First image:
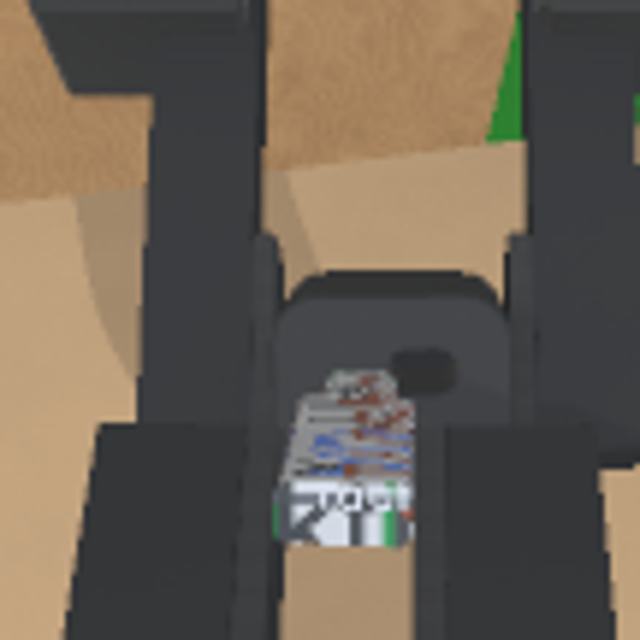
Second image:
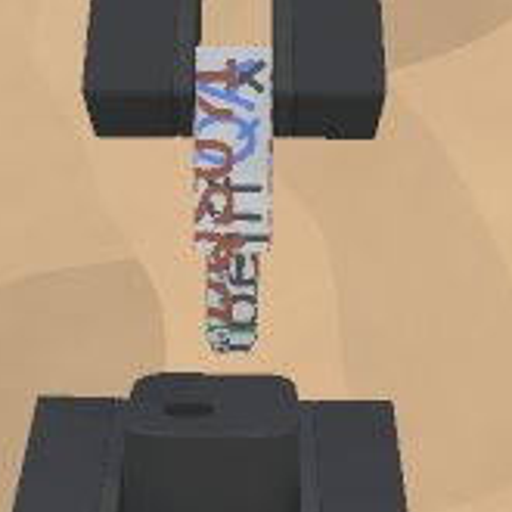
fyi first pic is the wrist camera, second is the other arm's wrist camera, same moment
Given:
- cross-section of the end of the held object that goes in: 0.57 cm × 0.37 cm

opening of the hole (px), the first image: (423, 371)
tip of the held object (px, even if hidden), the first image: (361, 387)
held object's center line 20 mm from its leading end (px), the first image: (352, 456)
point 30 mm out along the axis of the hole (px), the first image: (425, 450)
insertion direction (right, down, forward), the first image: [0.00, 0.00, 1.00]
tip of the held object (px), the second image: (231, 350)
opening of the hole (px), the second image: (189, 410)
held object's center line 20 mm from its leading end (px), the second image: (233, 171)
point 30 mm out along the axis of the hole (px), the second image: (186, 147)
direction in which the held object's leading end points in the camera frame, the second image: [-0.01, 0.99, 0.12]
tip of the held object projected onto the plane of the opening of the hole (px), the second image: (231, 411)
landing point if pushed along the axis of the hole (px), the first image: (364, 371)
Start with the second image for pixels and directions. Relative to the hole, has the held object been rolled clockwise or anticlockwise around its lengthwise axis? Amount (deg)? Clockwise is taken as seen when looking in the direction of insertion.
2° clockwise
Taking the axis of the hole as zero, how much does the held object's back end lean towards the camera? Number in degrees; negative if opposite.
-3
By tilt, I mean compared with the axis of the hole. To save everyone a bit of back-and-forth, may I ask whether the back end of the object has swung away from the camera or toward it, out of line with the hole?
Away
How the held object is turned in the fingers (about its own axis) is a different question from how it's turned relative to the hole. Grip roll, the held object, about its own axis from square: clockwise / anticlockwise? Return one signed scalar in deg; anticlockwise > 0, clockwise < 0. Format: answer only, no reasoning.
-2
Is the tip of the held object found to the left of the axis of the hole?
no
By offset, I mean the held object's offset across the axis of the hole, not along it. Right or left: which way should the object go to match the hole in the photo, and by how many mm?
Left, 4.8 mm
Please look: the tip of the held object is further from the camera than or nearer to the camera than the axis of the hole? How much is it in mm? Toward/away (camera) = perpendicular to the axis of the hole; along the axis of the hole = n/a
0.3 mm nearer
